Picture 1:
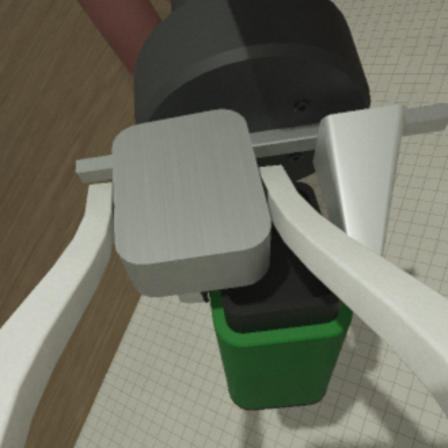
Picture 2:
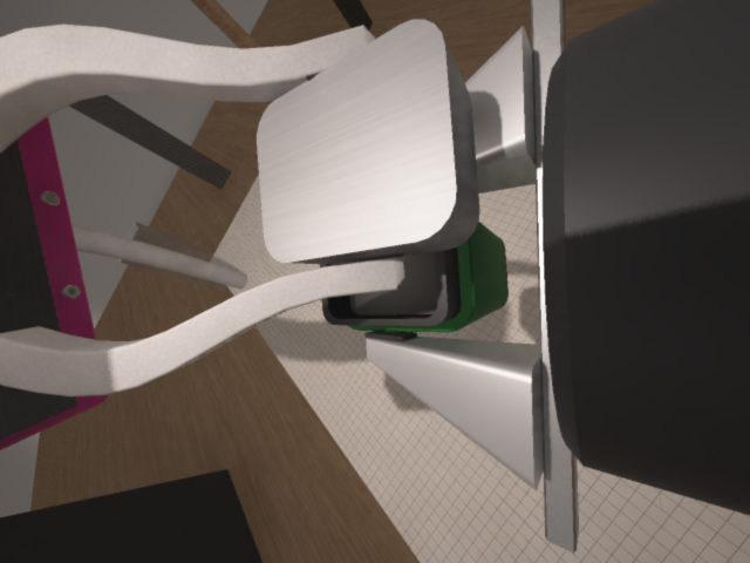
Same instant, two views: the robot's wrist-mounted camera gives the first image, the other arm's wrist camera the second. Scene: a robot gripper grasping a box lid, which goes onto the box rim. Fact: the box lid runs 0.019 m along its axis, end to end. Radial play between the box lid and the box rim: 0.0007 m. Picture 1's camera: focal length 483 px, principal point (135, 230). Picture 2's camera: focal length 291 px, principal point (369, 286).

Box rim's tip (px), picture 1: (270, 243)

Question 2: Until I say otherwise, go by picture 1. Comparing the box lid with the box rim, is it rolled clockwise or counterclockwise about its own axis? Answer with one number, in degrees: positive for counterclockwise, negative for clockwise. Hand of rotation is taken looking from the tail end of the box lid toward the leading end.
0.3
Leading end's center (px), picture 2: (380, 184)
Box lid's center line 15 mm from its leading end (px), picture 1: (185, 188)
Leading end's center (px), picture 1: (191, 219)
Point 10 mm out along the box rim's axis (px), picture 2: (355, 268)
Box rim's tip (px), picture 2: (374, 269)
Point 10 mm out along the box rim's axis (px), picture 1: (270, 225)

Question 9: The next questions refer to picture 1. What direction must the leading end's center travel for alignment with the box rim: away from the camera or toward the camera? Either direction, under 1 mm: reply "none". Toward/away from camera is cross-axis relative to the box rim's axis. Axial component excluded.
Toward
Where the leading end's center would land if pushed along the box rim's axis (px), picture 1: (194, 233)

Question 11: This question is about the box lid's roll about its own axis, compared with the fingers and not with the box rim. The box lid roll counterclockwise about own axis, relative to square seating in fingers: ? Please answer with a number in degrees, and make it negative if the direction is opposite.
-0.1
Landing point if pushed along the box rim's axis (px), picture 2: (393, 191)

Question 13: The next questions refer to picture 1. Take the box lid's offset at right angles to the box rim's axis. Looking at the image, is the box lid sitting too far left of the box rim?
Yes

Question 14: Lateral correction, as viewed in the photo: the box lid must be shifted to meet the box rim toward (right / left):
Right
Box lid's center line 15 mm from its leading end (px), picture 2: (346, 166)
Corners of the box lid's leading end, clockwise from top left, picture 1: (125, 170), (243, 149), (274, 282), (131, 301)
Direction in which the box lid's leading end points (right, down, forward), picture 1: [0.20, 0.55, 0.81]
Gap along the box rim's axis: 7.5 mm
